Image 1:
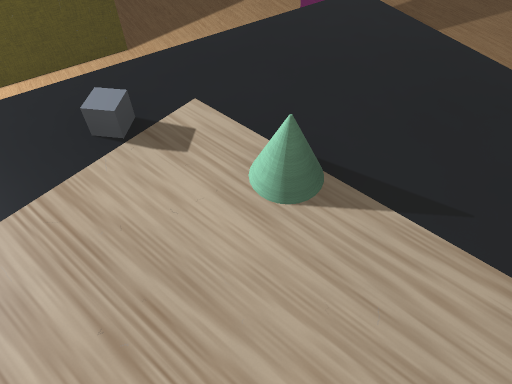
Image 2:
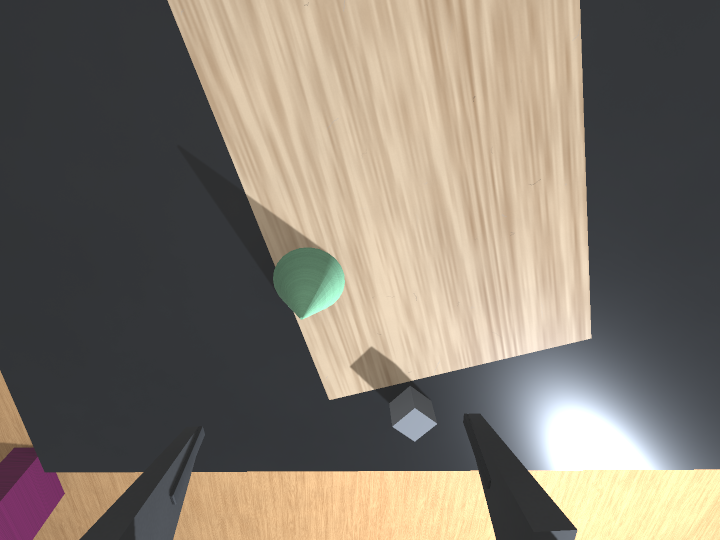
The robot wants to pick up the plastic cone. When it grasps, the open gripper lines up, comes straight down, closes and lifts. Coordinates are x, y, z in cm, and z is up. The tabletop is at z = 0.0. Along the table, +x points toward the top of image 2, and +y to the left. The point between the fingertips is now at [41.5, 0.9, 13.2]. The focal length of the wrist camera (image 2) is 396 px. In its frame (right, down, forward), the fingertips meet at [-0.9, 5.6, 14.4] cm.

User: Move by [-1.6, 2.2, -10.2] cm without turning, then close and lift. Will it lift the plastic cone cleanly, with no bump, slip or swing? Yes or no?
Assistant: No

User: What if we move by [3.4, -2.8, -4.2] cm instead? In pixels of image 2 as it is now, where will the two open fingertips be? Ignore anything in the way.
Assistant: [289, 290] and [510, 281]

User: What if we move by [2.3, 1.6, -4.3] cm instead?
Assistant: [190, 312] and [406, 303]

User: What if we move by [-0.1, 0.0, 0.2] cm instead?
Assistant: [203, 436] and [464, 423]

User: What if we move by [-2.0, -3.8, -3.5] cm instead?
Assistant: [319, 401] and [519, 391]

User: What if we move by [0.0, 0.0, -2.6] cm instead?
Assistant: [225, 381] and [447, 371]

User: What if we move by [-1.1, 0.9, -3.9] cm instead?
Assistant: [215, 381] and [418, 372]

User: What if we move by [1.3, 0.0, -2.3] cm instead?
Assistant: [217, 361] and [451, 351]

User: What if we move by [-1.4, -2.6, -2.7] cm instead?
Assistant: [290, 404] and [503, 394]
